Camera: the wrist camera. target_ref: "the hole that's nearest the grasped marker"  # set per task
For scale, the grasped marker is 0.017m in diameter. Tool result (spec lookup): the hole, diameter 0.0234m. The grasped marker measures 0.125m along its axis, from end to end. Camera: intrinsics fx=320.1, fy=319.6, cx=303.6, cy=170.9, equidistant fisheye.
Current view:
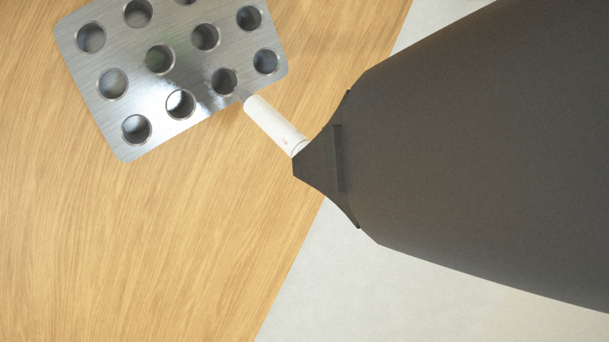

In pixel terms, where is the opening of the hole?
(225, 81)
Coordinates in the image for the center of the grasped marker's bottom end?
(231, 83)
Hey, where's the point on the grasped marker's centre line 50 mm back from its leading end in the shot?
(264, 115)
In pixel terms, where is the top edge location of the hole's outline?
(227, 68)
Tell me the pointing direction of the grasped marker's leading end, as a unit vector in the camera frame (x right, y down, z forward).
[-0.63, -0.63, 0.44]
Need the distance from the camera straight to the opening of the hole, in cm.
27.8 cm
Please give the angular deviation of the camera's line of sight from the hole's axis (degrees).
17.4 degrees
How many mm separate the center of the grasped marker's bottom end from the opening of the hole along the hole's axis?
Hard to tell at this size: probably 0 to 24 mm. A closer look would help.
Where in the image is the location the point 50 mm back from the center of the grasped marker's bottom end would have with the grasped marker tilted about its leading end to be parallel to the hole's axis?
(253, 87)
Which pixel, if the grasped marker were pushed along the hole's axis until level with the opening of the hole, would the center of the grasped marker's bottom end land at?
(228, 83)
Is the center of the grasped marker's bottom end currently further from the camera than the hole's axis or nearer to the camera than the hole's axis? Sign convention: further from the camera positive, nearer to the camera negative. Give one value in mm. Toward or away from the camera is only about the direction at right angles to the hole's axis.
3.1
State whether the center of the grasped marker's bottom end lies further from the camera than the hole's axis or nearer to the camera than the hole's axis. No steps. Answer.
Further
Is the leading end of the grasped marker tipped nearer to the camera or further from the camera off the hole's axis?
Nearer
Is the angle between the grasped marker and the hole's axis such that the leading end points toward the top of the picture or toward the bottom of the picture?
Up
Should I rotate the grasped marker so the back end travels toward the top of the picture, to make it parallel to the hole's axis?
Yes
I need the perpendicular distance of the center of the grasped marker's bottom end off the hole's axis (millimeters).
3.2 mm
